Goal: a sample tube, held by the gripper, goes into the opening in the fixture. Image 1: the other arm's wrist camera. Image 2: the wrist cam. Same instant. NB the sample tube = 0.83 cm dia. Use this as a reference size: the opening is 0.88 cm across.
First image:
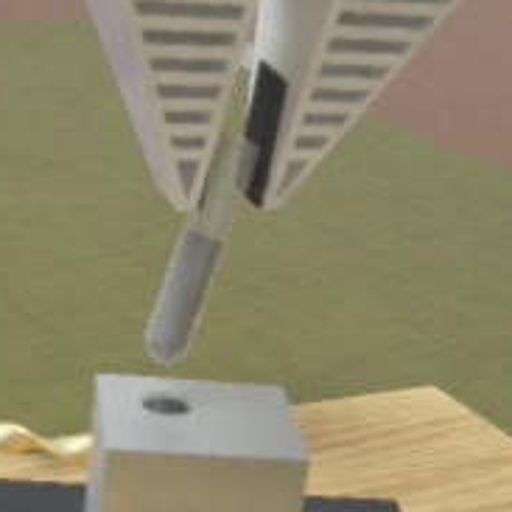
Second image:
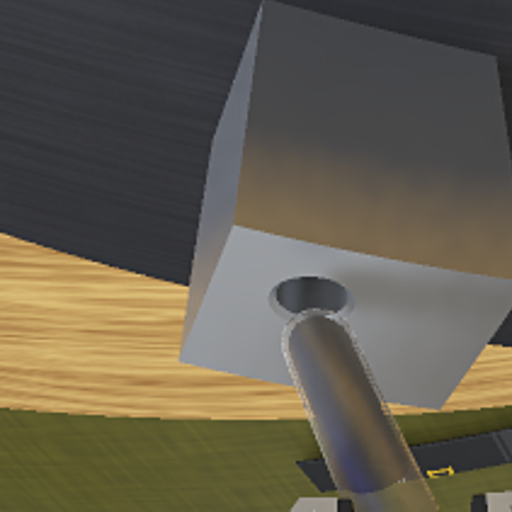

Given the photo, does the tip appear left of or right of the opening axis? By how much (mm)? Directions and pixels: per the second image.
Left, 0.3 mm

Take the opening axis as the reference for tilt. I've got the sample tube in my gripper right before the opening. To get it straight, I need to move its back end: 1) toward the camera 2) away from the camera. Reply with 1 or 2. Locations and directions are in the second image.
2

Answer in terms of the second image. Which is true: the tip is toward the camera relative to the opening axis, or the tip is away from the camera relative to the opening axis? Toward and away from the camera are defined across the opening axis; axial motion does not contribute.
Toward

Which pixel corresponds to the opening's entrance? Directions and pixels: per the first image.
[166, 403]

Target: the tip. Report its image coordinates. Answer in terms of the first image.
[160, 361]

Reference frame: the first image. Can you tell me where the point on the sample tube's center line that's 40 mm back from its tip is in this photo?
[235, 149]

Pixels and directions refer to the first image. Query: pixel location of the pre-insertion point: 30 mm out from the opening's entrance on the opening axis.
[183, 245]

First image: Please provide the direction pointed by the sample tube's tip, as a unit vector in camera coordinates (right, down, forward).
[-0.37, 0.88, 0.29]

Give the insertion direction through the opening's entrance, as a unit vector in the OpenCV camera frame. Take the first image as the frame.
[-0.15, 0.83, 0.53]

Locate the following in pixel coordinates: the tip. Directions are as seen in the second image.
[308, 319]

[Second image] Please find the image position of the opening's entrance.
[311, 302]

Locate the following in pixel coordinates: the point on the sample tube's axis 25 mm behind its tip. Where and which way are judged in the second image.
[378, 481]

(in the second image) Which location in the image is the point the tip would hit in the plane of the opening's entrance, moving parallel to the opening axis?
[310, 279]

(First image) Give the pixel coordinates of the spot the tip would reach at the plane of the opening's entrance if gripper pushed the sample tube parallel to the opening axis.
[157, 392]
